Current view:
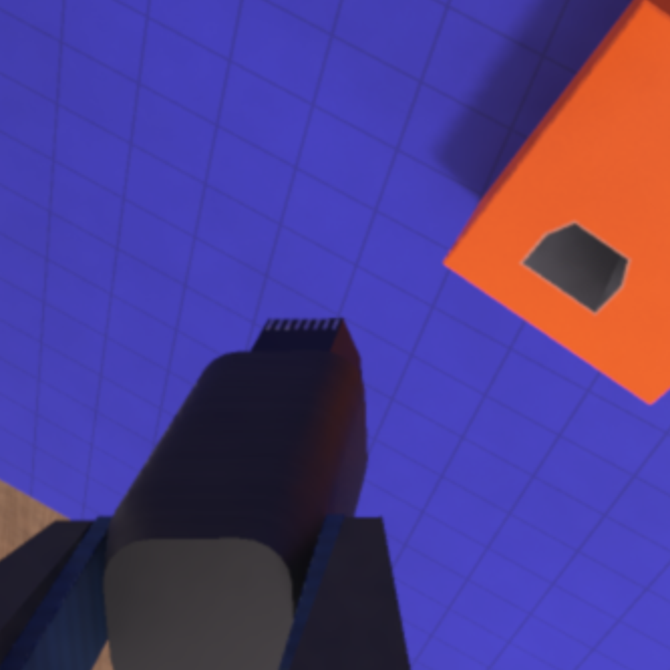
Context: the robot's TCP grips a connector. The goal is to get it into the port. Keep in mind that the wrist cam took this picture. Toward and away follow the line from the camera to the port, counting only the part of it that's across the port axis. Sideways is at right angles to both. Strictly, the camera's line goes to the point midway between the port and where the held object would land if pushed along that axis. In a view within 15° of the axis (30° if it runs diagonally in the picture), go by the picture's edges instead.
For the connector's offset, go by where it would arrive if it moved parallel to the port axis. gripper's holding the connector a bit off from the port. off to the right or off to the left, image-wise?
to the left
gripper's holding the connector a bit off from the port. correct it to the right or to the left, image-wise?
to the right
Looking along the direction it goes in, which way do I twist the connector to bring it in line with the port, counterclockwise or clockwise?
Twist it 33° clockwise.
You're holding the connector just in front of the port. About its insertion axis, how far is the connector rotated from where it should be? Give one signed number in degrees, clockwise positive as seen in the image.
-33°
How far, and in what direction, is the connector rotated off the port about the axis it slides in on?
33 degrees counterclockwise
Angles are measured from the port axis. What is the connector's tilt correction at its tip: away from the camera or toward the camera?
The tip needs 31° toward the camera.
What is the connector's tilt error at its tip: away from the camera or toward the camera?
The tip is off by 31° away from the camera.
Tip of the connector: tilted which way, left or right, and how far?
8° to the left
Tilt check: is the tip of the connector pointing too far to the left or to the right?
left
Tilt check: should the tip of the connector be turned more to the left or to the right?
right
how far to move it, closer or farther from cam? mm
farther, 1.0 mm
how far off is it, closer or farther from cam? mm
closer, 1.0 mm
